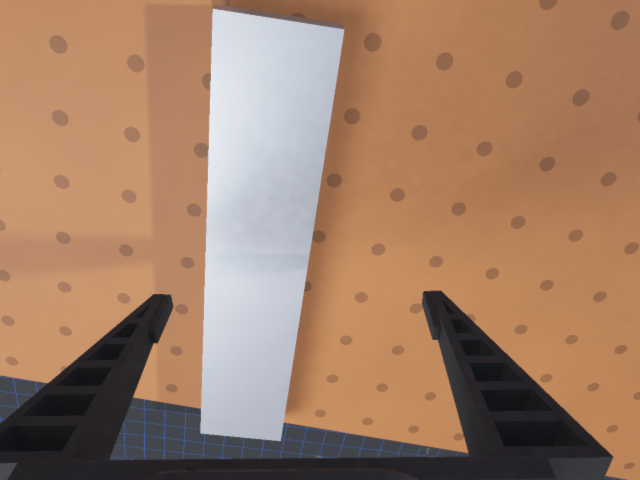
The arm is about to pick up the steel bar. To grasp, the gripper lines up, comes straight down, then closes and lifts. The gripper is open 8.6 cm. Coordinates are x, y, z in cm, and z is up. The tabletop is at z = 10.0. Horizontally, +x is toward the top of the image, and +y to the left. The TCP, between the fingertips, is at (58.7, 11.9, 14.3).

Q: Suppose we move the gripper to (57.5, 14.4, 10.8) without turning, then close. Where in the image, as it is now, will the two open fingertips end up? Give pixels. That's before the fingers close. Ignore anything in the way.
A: (139, 275) and (343, 272)

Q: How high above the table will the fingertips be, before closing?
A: 0.8 cm

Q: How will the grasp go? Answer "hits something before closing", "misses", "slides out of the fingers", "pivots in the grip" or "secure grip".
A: secure grip

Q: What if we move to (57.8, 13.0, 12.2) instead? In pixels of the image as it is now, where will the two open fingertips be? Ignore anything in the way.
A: (162, 287) and (382, 284)

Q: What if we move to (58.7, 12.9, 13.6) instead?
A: (148, 289) and (389, 286)

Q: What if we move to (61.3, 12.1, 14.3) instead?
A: (155, 234) and (425, 230)
